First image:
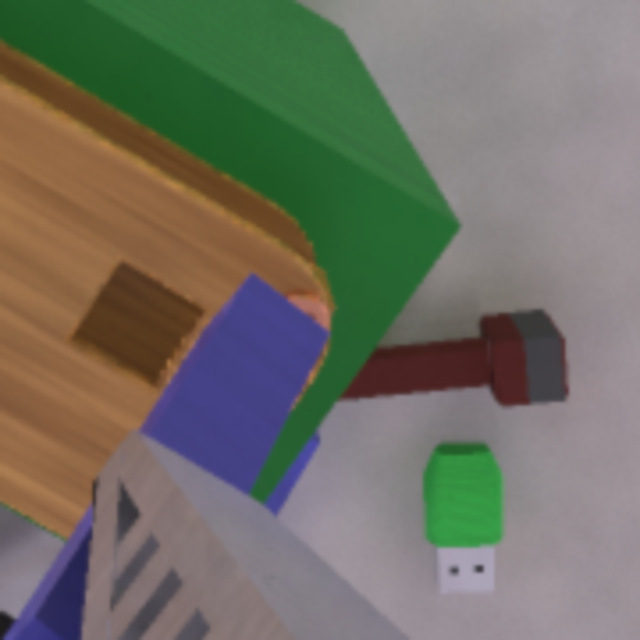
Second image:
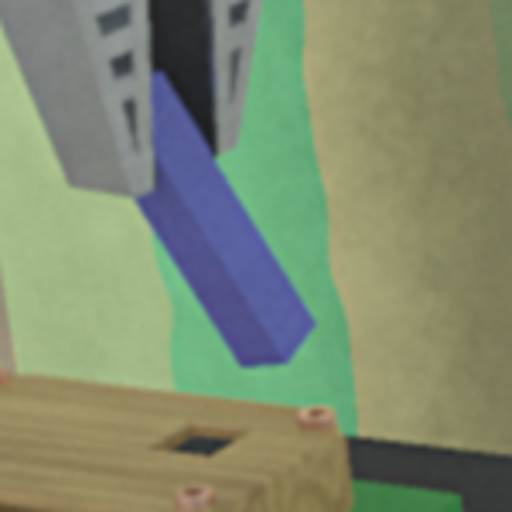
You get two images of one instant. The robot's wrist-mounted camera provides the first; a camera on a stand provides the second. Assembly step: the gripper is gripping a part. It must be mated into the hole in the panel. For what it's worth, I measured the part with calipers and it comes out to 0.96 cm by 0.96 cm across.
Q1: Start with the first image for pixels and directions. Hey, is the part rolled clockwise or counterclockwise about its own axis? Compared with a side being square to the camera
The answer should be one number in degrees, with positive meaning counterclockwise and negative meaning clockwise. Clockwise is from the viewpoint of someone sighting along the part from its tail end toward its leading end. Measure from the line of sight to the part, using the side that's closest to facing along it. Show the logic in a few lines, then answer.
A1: Across its leading end, its midline runs from (227, 301) to (304, 360)
Square to the camera, that would run from (224, 306) to (307, 356)
So it's rolled about 9° clockwise
Answer: -9
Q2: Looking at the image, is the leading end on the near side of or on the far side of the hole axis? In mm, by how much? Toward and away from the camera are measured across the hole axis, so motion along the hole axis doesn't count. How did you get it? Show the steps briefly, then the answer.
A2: The first image: leading end at (265, 331), hole at (137, 326)
The second image: leading end at (279, 346), hole at (201, 438)
Let g be the gap along the axis, d the offset away from the first image's camera, and s the offset to the right in the first image
s ≈ 13.4 mm
In the first image it looks -0.6 mm out along the axis: 0.39 g + 0.91 d - 0.1 s = -0.6
In the second image it looks 12.3 mm out along the axis: 0.93 g - 0.35 d - 0.03 s = 12.3
Solving: g = 12.0 mm, d = -4.3 mm
Answer: Near side, 4.3 mm
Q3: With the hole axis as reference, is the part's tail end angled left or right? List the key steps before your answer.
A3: Leading end at (265, 331)
20 mm back along its center line: (196, 451)
If it were straight, that would be at (279, 423)
The difference has a component of 83.5 px left
At about 11.39 px/mm, that's 83.5 / 11.39 = 7.3 mm
Its tail end leans asin(7.3 / 20) = 21° that way, so its leading end points right
Answer: Left
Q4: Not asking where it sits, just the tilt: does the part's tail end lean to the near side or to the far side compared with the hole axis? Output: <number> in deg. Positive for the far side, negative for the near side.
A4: 11
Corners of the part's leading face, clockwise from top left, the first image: (252, 271), (330, 332), (278, 388), (203, 329)
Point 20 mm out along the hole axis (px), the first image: (131, 408)
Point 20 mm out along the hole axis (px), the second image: (184, 316)
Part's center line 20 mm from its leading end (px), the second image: (215, 246)
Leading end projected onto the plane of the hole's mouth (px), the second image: (288, 418)
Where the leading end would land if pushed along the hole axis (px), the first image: (258, 287)
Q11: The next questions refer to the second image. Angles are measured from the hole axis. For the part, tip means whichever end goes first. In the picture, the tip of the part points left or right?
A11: right
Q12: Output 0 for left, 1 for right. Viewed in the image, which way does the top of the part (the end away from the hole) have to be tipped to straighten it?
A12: 1
